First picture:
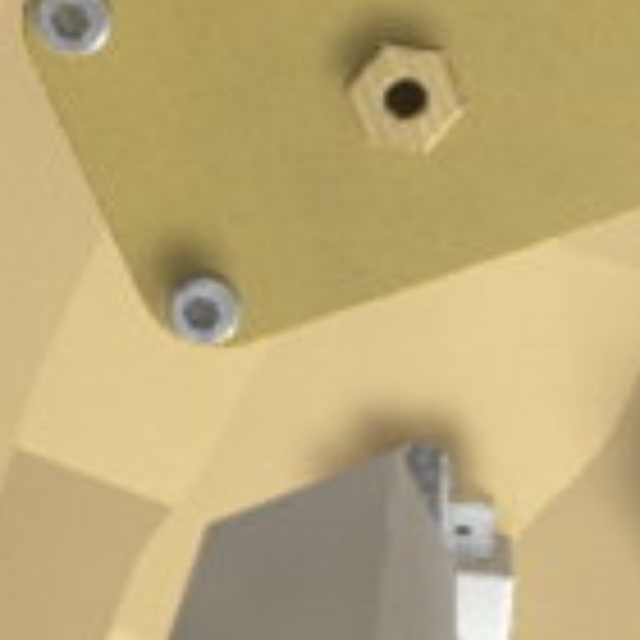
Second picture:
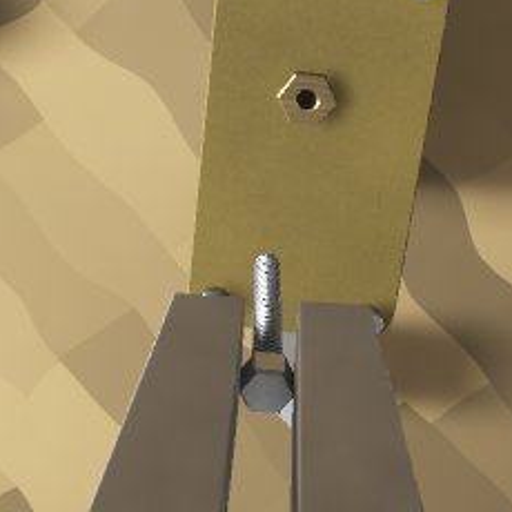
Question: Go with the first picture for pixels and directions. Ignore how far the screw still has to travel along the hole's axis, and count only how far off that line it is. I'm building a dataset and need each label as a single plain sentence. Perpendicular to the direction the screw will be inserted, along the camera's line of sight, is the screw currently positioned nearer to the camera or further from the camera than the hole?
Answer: It is positioned further from the camera.
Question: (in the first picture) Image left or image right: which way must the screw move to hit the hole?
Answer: Image left
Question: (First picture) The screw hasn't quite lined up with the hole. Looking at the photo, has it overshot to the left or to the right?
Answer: It has overshot to the right.
